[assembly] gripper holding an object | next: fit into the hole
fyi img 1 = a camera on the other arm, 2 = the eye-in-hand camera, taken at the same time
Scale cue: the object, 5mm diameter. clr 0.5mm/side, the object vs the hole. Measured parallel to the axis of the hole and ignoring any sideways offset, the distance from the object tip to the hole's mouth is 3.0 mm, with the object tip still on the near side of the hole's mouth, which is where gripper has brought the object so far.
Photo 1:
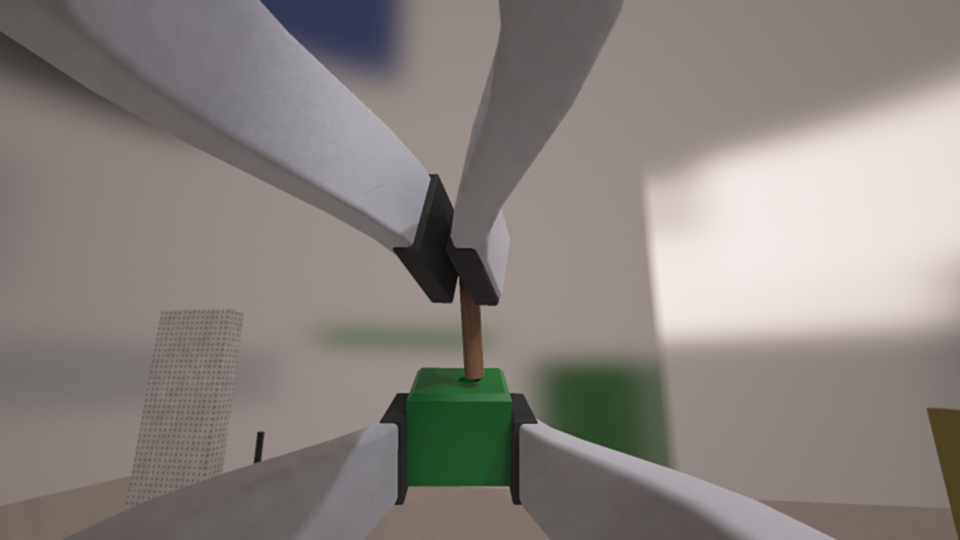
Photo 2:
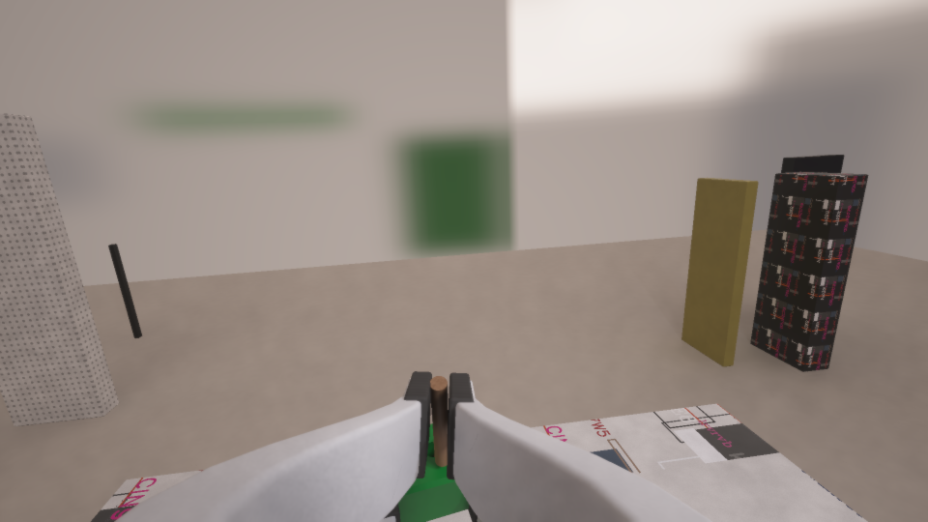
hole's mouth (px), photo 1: [469, 378]
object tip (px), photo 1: [474, 375]
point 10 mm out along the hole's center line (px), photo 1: [469, 342]
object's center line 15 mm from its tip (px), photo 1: [471, 318]
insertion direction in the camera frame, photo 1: [-0.01, 1.00, 0.09]
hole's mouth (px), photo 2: [433, 448]
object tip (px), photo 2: [442, 459]
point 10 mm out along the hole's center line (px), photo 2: [434, 431]
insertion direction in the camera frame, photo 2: [-0.04, 0.83, 0.55]
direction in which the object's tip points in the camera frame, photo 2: [0.01, 0.80, 0.59]
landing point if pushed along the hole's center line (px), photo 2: [442, 464]
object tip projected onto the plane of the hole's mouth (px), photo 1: [474, 386]
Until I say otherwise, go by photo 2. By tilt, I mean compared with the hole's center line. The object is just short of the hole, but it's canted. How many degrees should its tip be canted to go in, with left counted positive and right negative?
+3°
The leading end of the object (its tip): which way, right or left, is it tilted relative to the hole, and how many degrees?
Right, 3°
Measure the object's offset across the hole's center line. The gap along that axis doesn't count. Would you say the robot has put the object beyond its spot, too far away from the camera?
No
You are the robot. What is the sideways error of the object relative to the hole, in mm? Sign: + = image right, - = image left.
+3.1 mm
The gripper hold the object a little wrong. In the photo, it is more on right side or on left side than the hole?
Right side
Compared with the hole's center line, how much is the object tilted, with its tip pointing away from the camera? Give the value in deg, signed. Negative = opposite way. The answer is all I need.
3
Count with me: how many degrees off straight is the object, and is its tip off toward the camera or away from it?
3 degrees, away from the camera.
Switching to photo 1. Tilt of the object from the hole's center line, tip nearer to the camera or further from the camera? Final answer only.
further
